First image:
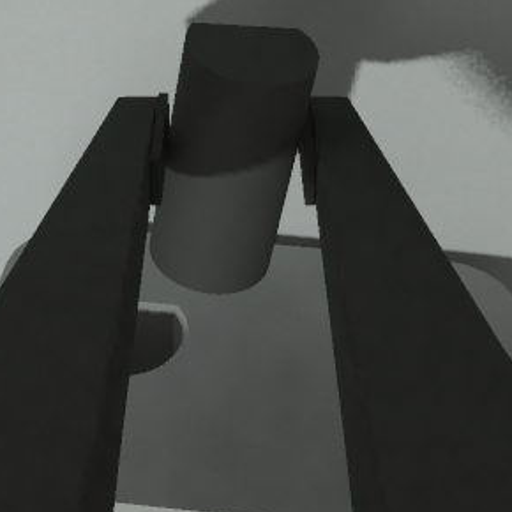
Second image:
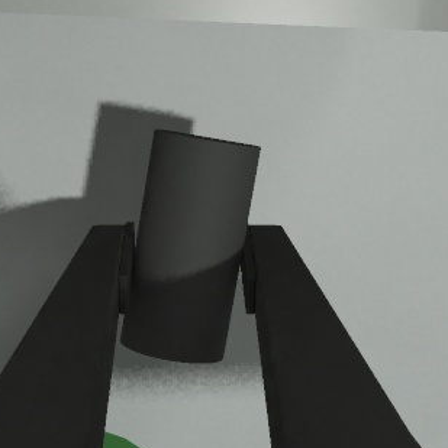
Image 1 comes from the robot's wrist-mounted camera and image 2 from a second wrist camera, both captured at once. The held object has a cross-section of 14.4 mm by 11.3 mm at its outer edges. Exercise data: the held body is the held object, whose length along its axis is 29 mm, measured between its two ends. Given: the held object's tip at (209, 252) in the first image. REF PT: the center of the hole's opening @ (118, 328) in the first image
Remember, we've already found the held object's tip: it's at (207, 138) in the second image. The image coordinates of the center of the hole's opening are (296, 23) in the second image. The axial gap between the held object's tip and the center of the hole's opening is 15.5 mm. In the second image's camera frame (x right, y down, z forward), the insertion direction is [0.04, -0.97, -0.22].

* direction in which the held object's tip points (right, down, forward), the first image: [-0.17, 0.80, 0.58]
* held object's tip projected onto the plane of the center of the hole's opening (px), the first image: (205, 351)
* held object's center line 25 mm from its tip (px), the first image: (245, 78)
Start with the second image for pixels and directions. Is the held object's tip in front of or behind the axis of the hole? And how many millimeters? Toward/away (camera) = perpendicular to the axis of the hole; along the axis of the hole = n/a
in front, 4.6 mm
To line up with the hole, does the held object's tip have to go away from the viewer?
yes
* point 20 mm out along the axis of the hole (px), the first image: (117, 198)
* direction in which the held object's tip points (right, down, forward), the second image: [0.17, -0.98, -0.15]
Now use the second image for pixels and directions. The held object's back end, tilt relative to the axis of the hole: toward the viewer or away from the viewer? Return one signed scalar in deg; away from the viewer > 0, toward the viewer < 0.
-5
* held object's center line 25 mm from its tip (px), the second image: (176, 319)
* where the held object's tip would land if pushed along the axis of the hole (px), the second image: (213, 19)
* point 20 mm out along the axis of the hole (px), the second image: (286, 171)
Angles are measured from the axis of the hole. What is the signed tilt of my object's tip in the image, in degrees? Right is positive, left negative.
7°
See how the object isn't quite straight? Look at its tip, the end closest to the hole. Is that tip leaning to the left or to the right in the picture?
Right
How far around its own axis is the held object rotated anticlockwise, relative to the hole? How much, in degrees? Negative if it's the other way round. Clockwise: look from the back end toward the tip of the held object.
+15
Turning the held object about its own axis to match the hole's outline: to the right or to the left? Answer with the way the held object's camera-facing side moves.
right
